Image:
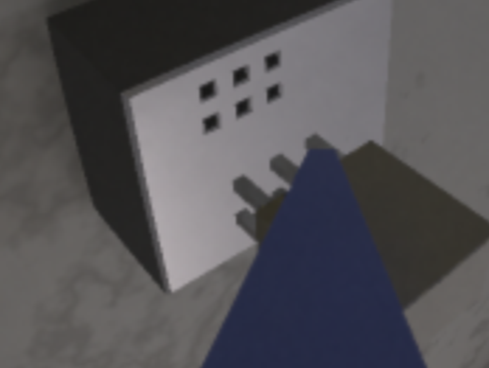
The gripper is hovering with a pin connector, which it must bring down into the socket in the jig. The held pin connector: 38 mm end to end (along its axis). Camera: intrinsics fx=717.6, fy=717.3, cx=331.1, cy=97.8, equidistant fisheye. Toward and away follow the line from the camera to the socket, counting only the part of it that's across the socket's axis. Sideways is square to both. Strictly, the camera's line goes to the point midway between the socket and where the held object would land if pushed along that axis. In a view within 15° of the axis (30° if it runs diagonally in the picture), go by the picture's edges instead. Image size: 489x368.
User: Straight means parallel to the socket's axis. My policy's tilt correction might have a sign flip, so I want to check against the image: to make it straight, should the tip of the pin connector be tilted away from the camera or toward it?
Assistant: The tip should be tilted away from the camera.

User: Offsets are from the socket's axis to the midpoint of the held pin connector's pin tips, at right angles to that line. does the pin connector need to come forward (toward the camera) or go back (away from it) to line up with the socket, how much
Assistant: back, 6.7 mm

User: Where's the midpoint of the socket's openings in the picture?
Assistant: (242, 92)

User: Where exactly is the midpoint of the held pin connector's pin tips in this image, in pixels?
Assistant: (275, 178)

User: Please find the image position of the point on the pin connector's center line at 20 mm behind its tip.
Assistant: (356, 243)

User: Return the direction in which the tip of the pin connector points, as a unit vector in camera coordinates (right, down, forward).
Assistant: [-0.68, -0.46, 0.56]

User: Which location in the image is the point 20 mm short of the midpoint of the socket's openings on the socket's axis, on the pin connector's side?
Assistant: (305, 139)

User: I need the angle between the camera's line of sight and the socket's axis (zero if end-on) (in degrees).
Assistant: 47°

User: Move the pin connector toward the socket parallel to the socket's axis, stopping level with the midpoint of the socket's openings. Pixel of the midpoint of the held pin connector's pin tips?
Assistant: (197, 111)

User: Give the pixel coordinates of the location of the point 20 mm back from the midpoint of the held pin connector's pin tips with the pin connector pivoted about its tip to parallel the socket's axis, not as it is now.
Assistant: (354, 242)
